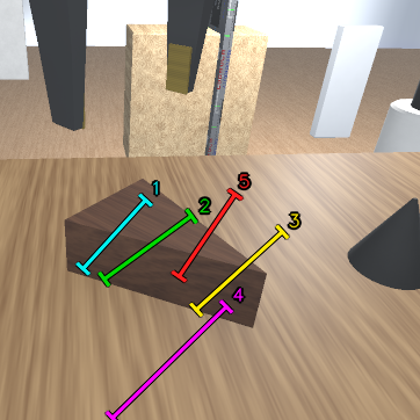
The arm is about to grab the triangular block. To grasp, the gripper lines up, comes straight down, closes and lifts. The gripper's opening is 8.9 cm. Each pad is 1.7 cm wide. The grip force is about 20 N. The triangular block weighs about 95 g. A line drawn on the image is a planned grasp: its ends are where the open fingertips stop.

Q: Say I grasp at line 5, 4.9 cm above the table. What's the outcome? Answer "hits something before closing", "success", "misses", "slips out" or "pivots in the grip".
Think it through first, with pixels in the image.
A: Open fingertips: (179, 276) and (235, 194)
Way in: clear.
Between the pads: nothing. They close 1.0 cm short of it.
Answer: misses
